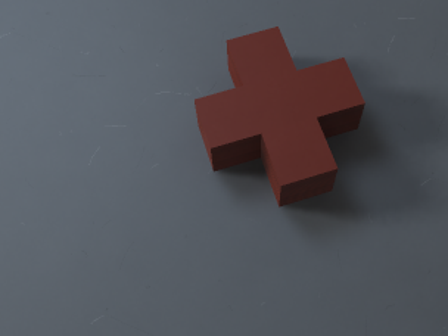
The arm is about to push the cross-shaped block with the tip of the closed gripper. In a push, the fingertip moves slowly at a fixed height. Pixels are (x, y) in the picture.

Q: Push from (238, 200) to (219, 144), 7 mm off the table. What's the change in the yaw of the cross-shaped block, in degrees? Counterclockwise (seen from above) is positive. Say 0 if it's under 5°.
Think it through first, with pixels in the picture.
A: In the picture, it goes mostly up.
The center of mass is at (278, 114). Projected to the push's height, it's at (278, 121).
The push's line passes left of the center of mass.
Pushing up, left of the center of mass, turns it clockwise.
Answer: -22
